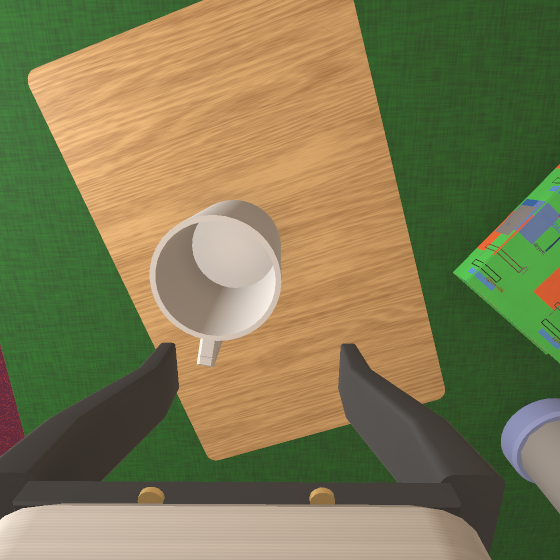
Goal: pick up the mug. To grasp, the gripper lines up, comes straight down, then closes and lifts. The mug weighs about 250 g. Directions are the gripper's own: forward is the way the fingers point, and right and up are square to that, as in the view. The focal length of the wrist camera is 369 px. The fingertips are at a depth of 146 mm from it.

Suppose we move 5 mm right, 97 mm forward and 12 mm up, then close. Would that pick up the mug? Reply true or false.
true
